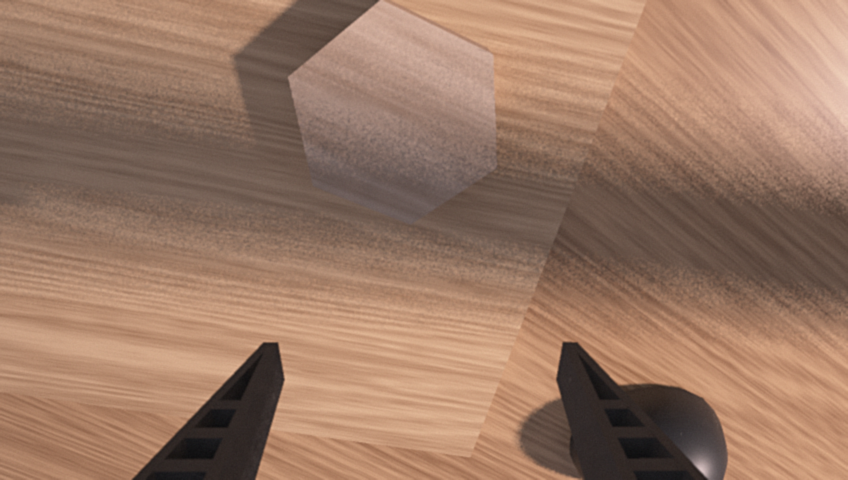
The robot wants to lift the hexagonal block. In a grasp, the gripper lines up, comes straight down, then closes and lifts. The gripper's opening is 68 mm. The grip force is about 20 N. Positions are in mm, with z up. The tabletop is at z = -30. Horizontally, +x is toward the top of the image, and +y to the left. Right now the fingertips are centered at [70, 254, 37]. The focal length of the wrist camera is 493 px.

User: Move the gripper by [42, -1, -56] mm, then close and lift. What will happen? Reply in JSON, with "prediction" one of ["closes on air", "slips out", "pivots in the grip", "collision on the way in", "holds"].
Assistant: {"prediction": "collision on the way in"}
